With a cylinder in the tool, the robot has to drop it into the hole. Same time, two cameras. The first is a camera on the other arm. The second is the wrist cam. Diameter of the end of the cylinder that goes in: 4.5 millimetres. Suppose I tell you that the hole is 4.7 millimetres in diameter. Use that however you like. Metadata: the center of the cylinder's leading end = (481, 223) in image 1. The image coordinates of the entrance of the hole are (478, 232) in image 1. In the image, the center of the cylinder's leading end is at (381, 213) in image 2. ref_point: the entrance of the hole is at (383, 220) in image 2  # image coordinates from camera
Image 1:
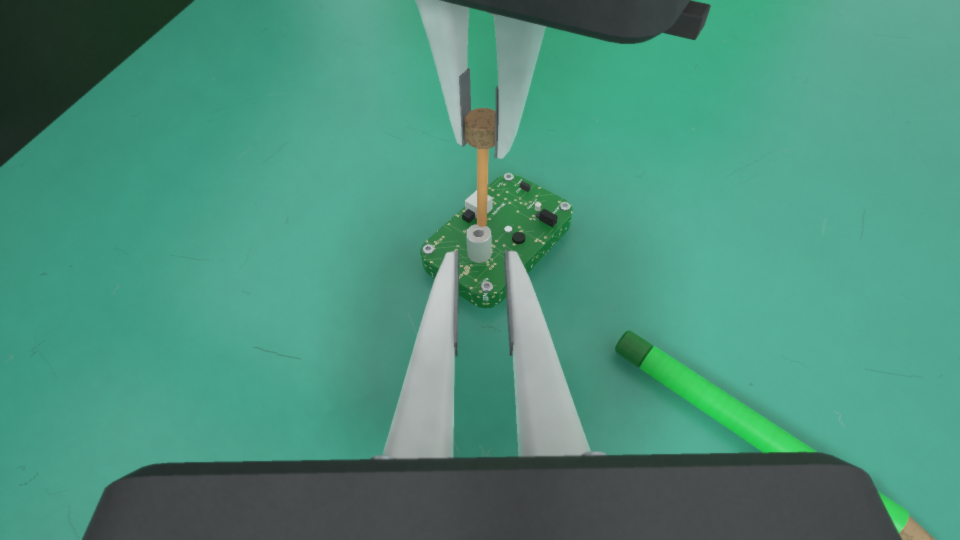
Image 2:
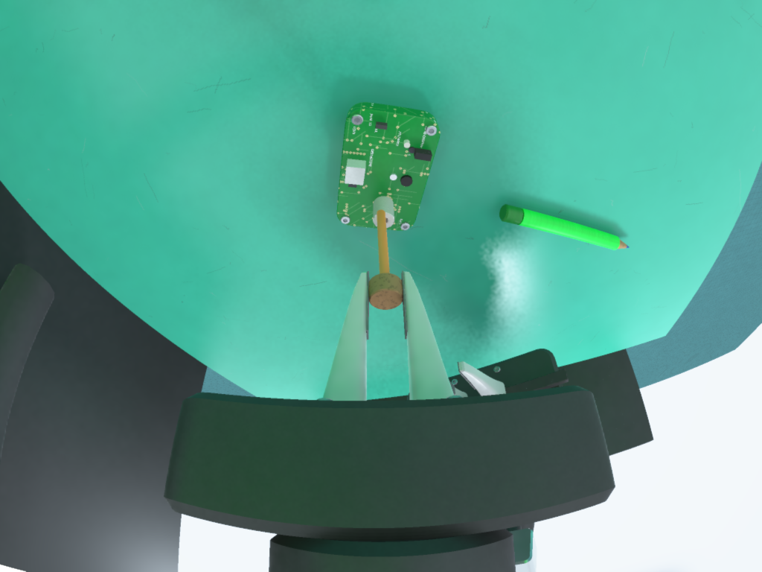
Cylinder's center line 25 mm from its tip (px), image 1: (482, 182)
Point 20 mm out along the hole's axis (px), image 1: (477, 201)
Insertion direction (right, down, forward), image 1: [0.03, 0.61, 0.79]
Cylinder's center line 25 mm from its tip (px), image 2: (382, 245)
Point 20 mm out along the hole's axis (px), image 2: (384, 247)
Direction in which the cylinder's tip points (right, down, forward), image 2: [-0.04, -0.77, 0.64]
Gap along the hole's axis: 0.2 mm
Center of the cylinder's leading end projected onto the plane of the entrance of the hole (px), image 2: (381, 212)
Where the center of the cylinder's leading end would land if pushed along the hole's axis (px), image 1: (481, 223)
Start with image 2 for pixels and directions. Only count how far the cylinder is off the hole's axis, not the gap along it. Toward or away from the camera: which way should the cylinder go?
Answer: Away from the camera
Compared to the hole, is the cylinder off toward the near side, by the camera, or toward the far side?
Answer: Toward the near side, 5.6 mm.
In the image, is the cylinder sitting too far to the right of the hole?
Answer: No
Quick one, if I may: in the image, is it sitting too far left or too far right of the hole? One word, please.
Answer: left
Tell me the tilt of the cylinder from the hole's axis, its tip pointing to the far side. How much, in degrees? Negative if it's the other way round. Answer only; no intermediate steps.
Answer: 1
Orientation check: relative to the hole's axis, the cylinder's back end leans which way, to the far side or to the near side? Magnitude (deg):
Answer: Near side, 1°
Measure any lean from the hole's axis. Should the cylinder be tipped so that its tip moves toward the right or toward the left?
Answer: Its tip should move toward the right.
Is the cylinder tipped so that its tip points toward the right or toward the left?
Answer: Its tip points toward the left.
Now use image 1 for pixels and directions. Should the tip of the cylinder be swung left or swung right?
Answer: It should be swung right.
